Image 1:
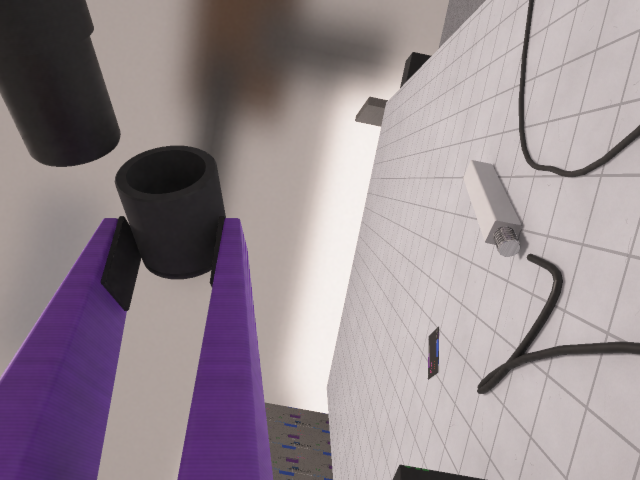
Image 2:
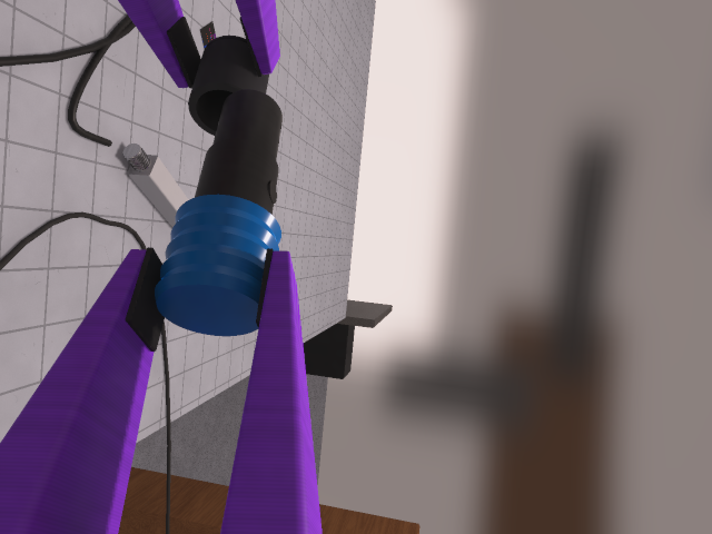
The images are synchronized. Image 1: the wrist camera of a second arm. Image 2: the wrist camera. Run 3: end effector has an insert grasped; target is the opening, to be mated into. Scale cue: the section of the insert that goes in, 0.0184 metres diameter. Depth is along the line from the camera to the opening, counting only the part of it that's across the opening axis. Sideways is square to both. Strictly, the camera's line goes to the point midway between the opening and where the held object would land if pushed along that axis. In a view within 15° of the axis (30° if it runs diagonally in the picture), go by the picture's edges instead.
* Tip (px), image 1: (77, 144)
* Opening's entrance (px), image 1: (166, 170)
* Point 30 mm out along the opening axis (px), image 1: (133, 45)
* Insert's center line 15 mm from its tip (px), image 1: (50, 76)
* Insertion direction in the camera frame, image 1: [0.00, 0.74, 0.67]
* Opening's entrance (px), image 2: (224, 113)
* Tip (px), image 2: (253, 112)
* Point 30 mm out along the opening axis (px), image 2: (209, 178)
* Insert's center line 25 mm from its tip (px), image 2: (241, 171)
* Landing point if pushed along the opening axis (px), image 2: (258, 88)
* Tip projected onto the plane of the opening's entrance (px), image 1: (95, 189)
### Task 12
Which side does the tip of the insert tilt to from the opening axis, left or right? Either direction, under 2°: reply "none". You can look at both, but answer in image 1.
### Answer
none
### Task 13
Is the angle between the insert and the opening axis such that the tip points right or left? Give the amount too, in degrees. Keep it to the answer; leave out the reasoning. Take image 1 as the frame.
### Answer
0°
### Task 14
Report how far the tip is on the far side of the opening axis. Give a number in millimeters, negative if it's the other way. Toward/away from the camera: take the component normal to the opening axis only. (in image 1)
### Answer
0
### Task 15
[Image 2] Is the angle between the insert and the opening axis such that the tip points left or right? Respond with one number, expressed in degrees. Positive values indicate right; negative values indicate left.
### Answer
0
